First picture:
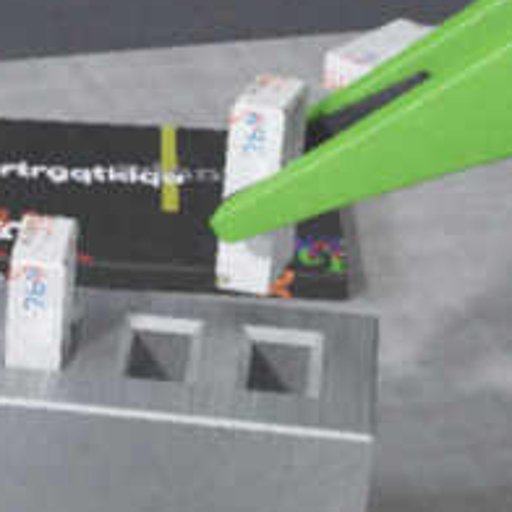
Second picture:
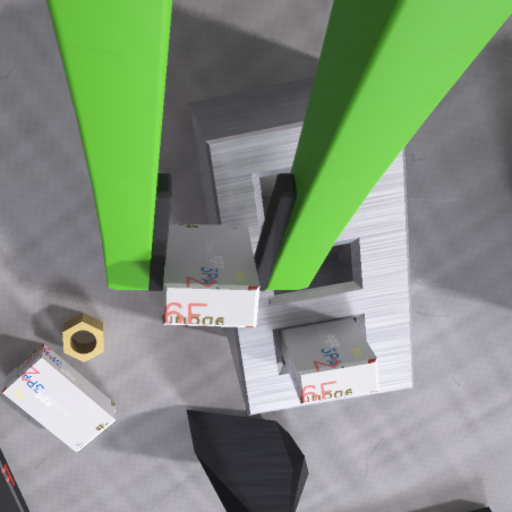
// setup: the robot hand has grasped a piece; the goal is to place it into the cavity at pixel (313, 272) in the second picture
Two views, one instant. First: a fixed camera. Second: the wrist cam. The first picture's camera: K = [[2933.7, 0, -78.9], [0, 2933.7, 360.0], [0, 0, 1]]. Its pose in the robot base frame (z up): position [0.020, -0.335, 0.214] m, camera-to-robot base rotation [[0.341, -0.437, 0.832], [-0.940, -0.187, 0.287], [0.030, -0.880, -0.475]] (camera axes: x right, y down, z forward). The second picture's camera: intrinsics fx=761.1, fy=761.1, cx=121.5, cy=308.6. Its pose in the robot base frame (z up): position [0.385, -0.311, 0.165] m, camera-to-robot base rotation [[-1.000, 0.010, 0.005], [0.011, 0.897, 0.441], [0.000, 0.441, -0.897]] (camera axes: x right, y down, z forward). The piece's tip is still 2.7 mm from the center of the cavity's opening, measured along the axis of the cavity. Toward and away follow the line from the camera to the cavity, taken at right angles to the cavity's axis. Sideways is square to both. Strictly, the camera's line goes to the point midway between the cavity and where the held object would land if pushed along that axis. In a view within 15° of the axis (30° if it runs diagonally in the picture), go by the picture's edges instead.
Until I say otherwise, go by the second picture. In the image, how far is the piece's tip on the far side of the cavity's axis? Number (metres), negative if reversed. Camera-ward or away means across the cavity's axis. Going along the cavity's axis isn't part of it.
-0.0154
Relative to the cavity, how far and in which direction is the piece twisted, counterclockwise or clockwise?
It's twisted 11.5° clockwise.
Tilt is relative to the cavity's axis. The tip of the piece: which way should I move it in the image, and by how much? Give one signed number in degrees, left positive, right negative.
4.2°
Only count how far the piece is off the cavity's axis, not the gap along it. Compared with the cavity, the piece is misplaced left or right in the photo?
Left
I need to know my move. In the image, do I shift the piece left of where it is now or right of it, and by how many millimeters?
Right of it, 15.5 mm
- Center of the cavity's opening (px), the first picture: [158, 348]
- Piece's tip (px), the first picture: [254, 274]
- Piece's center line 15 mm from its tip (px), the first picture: [264, 170]
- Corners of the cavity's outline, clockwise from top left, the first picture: [134, 319], [193, 324], [184, 378], [123, 372]
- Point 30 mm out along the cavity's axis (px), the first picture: [175, 137]
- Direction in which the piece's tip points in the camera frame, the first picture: [-0.04, 0.91, 0.41]
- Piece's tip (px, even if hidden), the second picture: [206, 242]
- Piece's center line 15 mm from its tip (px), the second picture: [208, 276]
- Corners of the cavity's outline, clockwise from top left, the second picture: [270, 260], [352, 245], [355, 283], [275, 298]
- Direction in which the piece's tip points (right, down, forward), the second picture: [0.07, -0.45, 0.89]
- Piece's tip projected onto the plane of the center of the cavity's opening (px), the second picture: [204, 236]
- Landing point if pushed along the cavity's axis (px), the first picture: [252, 292]
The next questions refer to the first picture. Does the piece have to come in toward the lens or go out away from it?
in
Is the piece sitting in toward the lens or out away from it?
out
